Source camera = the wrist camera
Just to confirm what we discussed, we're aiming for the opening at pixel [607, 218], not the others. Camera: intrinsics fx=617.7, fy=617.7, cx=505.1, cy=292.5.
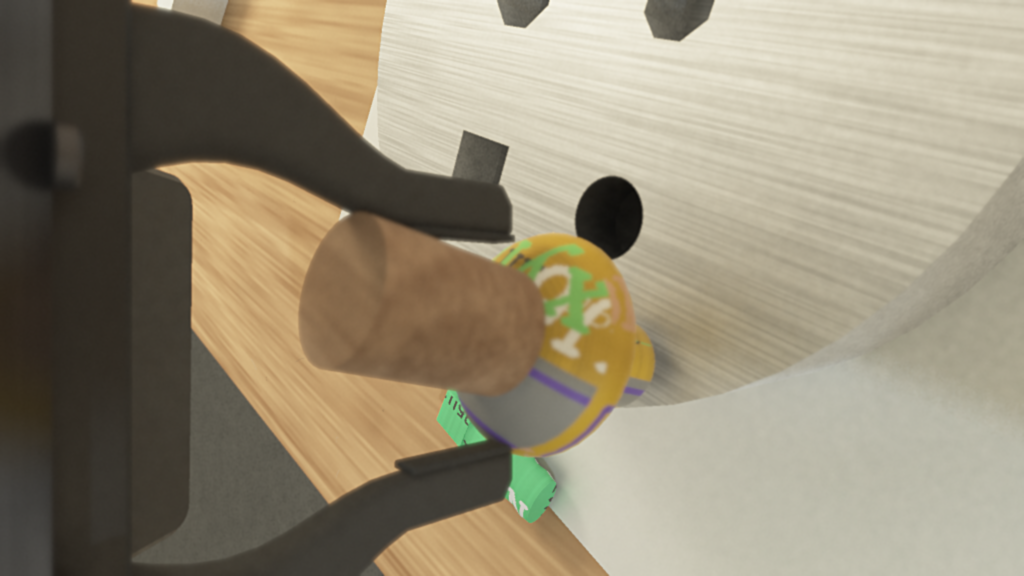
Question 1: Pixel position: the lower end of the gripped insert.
(617, 363)

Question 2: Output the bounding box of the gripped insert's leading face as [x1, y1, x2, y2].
[584, 322, 654, 405]

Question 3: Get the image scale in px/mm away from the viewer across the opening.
4.5

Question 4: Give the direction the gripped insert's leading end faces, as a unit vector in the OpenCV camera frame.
[0.70, 0.23, 0.68]

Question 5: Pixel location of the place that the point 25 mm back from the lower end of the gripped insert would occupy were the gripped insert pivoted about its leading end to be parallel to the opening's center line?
(515, 377)

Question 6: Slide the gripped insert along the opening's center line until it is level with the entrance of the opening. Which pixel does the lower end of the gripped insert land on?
(630, 362)

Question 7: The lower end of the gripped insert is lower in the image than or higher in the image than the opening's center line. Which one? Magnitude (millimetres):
lower, 26 mm

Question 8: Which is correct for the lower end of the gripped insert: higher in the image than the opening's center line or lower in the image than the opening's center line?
lower

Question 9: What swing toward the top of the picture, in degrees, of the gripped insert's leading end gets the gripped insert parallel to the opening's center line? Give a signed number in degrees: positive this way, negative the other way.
13

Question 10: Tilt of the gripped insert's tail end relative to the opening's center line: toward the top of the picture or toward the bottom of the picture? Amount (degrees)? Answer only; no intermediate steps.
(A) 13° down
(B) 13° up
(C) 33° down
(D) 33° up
B

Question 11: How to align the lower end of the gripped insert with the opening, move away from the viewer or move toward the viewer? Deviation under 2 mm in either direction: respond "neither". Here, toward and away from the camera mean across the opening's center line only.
away

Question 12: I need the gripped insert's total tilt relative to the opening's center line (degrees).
13°
